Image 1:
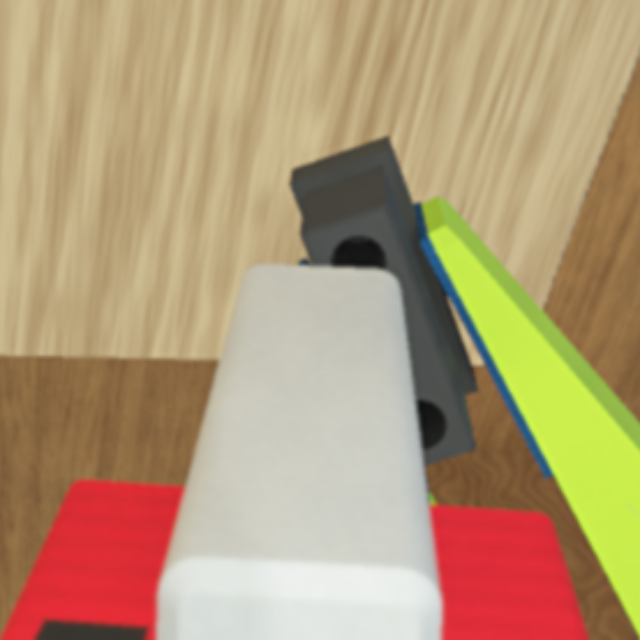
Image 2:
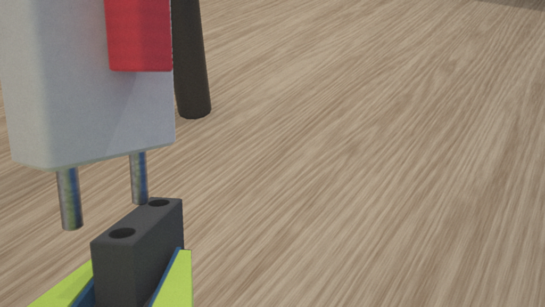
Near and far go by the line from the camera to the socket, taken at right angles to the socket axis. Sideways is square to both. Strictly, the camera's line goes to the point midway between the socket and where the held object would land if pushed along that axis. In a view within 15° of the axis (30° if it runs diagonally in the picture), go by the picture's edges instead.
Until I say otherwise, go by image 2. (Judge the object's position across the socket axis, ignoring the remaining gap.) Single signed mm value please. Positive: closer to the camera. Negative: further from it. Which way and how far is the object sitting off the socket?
-3.6

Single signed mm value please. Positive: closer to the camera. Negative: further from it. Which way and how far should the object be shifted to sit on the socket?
3.6

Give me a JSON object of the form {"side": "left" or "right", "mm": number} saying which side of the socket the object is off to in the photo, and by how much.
{"side": "left", "mm": 7.4}

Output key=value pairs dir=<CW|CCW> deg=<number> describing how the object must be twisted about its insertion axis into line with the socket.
dir=CCW deg=23

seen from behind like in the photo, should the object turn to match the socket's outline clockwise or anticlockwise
anticlockwise
